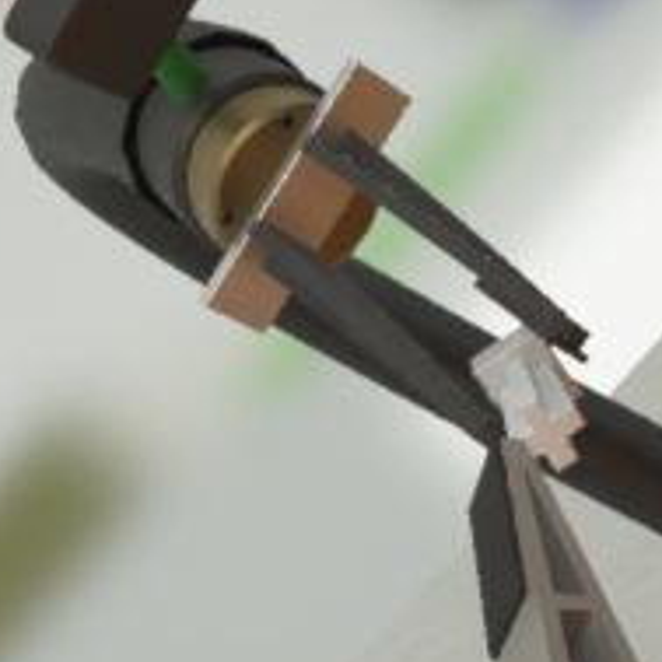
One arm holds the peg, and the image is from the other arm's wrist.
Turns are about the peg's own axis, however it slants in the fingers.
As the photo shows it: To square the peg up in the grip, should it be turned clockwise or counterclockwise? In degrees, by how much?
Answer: Counterclockwise, 21°
